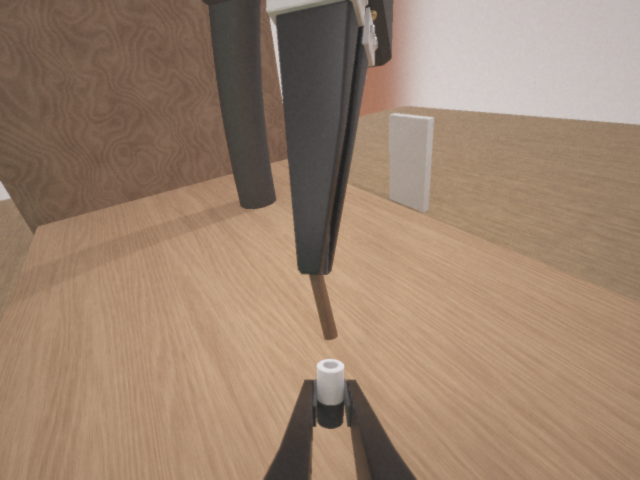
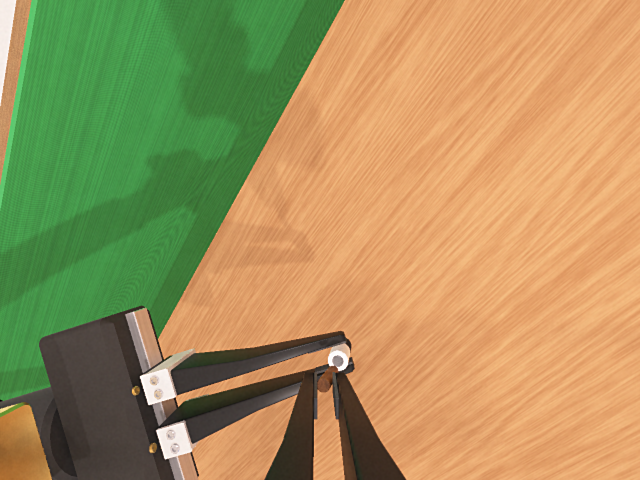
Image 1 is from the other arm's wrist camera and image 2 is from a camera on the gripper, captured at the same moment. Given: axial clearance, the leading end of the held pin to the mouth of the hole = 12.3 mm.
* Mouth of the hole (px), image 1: (330, 364)
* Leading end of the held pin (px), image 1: (331, 337)
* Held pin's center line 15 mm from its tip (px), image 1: (322, 302)
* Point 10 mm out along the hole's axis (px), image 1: (330, 341)
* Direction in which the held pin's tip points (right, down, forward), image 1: [0.24, 0.97, 0.01]
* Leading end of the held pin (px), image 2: (333, 371)
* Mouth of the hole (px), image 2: (337, 361)
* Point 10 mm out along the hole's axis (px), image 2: (335, 368)
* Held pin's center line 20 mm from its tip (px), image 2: (328, 378)
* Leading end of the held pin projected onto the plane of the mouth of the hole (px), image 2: (336, 361)
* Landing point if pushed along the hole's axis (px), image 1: (331, 366)
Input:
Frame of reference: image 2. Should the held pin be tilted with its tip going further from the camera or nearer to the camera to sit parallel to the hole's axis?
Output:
Nearer
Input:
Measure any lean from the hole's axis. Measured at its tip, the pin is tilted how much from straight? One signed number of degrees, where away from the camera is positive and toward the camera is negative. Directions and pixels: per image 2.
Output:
+14°
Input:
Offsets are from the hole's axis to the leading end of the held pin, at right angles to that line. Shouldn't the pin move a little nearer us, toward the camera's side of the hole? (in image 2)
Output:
Yes
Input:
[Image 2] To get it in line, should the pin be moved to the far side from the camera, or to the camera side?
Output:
To the camera side, 0.8 mm.
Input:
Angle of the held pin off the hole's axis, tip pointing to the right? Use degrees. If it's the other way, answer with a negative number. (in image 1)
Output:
+14
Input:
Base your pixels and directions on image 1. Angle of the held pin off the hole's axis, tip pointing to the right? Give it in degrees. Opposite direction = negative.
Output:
+14
